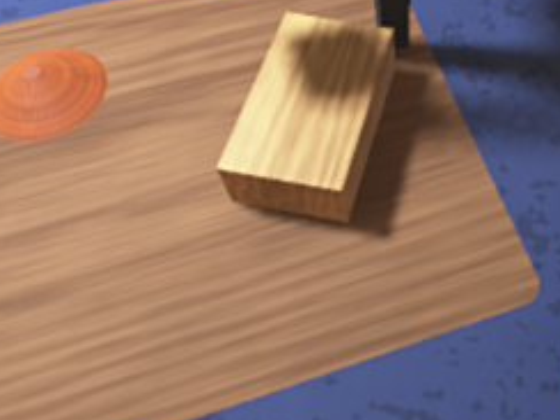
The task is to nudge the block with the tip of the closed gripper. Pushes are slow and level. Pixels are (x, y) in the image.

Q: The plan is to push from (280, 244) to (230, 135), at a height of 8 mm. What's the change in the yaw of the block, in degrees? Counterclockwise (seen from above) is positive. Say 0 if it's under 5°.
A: -34
